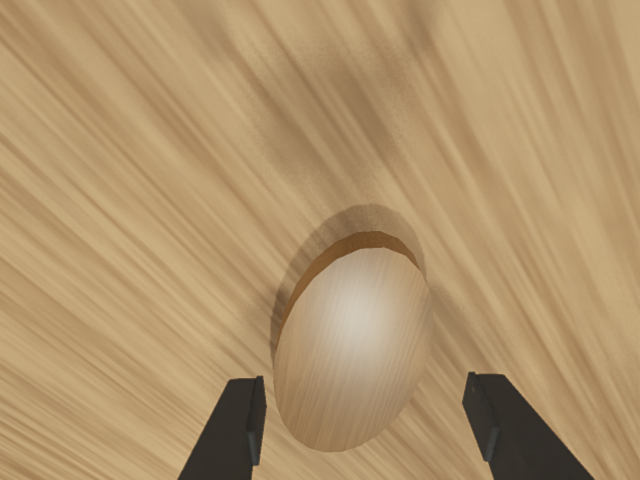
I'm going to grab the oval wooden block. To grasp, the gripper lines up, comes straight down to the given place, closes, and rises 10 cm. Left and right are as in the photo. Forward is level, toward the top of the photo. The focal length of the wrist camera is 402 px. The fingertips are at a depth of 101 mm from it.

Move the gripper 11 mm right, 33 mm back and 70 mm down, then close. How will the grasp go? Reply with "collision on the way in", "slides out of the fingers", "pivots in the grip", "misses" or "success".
collision on the way in

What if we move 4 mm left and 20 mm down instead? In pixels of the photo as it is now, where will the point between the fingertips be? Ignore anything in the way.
[343, 334]

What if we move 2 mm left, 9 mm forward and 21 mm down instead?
[351, 307]

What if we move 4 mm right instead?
[379, 388]
